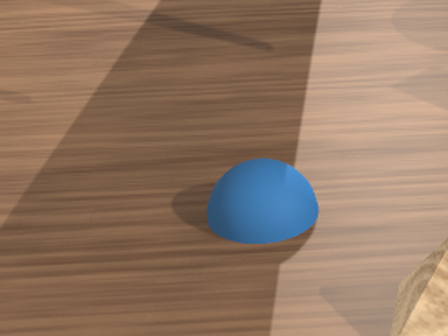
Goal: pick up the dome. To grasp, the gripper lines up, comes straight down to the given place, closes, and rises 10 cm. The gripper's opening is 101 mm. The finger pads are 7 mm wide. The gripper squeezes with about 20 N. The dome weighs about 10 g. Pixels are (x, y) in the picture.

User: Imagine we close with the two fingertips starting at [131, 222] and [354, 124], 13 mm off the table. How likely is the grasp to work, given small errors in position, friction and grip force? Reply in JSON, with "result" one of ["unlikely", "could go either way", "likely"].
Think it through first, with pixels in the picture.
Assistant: Way in: clear.
The fingers overlap it by 6 mm from their tips.
They meet a corner or a slope.
That's too steep for friction to hold.
Answer: {"result": "unlikely"}
